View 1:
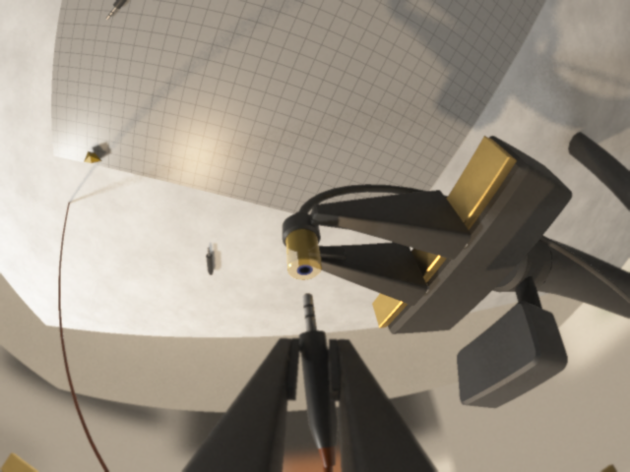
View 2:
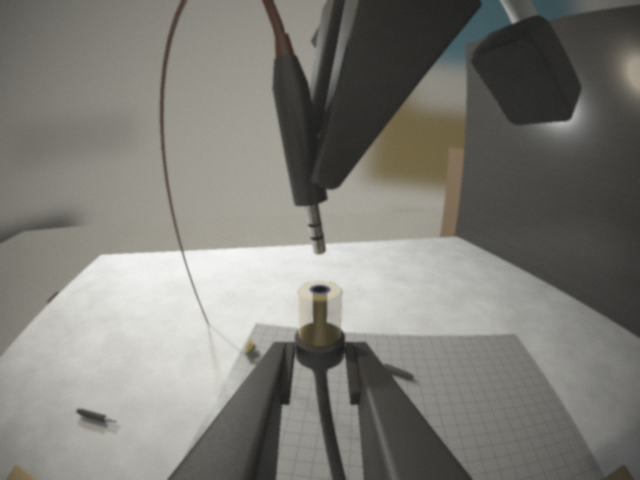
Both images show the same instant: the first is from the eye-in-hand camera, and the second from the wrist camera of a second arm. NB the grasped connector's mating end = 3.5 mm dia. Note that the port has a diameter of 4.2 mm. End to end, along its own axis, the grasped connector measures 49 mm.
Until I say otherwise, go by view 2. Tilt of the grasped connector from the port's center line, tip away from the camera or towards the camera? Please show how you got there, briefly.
If it were straight, the grasped connector would be seen about 70° from end-on
It's seen about 66° from end-on
Its back end leans 70 - 66 = 4° towards the camera, so its tip points away from the camera
So: away

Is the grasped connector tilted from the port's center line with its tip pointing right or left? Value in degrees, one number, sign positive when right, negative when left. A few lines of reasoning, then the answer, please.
Tip at [320, 252]
30 mm back along its center line: [299, 136]
If it were straight, that would be at [320, 134]
The difference has a component of 20.6 px left
At about 4.23 px/mm, that's 20.6 / 4.23 = 4.9 mm
Its back end leans asin(4.9 / 30) = 9° that way, so its tip points right
So: 9
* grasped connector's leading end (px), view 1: [307, 294]
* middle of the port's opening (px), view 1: [304, 270]
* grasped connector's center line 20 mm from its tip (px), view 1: [314, 352]
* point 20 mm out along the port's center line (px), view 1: [310, 318]
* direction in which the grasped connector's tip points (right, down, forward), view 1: [-0.12, -0.80, 0.58]
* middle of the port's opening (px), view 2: [320, 289]
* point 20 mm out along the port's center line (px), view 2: [320, 218]
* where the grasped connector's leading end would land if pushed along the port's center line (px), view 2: [320, 289]
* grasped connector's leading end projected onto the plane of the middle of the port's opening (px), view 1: [304, 270]
